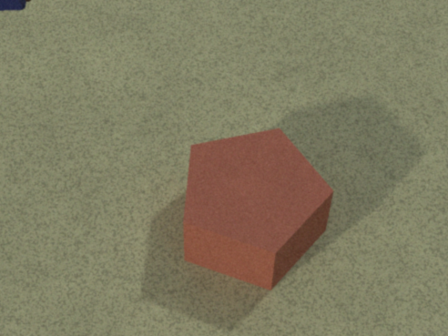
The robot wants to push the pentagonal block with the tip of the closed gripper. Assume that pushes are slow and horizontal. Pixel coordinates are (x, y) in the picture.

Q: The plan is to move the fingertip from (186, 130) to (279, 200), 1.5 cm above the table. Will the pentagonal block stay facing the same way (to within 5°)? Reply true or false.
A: false

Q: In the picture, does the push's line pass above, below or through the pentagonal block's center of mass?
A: Above it

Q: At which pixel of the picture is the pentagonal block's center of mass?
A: (251, 206)
